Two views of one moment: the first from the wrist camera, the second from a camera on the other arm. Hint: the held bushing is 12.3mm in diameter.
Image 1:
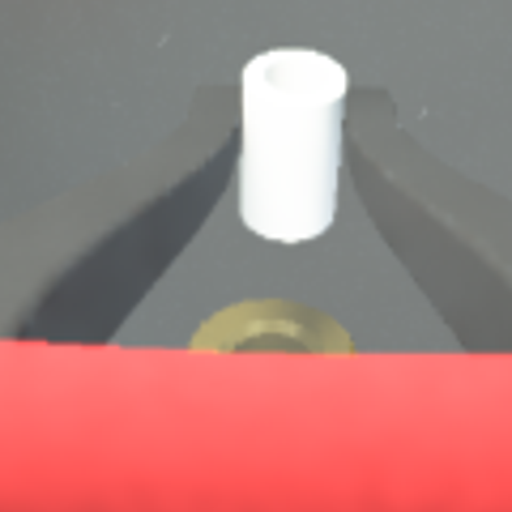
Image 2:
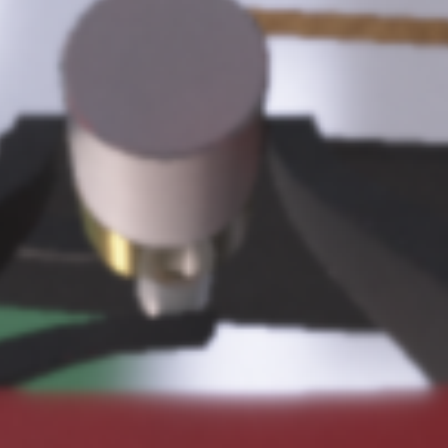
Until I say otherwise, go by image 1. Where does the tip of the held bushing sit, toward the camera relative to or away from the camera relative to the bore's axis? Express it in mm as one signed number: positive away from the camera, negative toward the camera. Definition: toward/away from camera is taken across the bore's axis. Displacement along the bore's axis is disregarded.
+1.6
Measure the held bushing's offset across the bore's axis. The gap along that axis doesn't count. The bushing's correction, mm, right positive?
-1.8 mm
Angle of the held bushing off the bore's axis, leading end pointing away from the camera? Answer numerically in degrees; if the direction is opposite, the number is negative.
+2
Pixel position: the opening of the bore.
[271, 355]
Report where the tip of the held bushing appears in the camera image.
[287, 209]
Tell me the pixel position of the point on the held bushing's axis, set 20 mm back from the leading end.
[295, 82]
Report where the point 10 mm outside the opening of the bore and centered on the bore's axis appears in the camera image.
[272, 305]
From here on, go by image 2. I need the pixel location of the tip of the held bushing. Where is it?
[177, 255]
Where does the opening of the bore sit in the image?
[166, 204]
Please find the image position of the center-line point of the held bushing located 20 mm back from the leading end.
[173, 290]
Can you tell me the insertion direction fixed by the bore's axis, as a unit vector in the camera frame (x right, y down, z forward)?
[-0.01, -0.51, -0.86]
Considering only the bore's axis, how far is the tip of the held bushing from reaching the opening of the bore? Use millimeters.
25.6 mm
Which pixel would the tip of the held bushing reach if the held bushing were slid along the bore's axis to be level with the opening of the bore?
[177, 193]
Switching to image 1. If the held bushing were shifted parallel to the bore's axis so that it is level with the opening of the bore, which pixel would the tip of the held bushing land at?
[284, 347]
